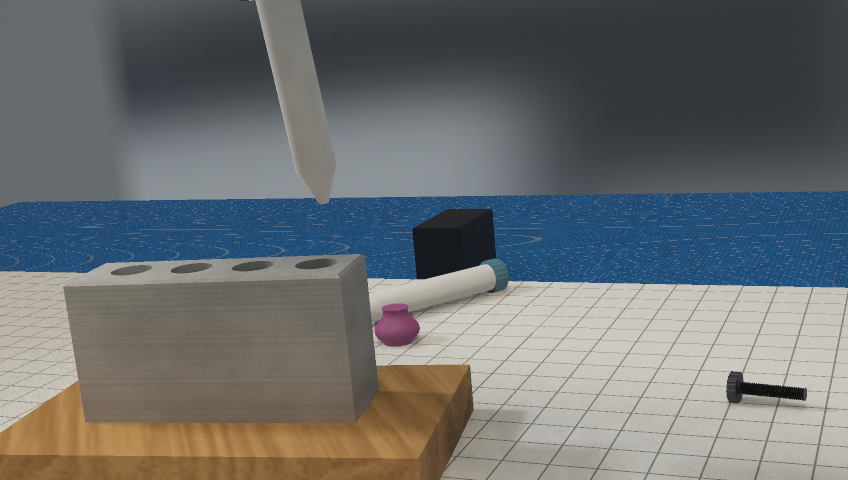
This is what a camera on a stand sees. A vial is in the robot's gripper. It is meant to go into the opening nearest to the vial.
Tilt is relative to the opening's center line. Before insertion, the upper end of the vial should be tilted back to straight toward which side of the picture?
Right
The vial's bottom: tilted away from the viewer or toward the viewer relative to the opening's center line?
Away
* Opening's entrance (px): (316, 263)
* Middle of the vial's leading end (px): (324, 202)
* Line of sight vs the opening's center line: 77.1 degrees
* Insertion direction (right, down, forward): [0.09, 0.97, 0.21]
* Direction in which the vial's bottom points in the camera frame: [0.18, 0.92, 0.36]
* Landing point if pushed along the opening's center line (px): (330, 261)
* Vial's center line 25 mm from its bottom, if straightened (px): (317, 144)
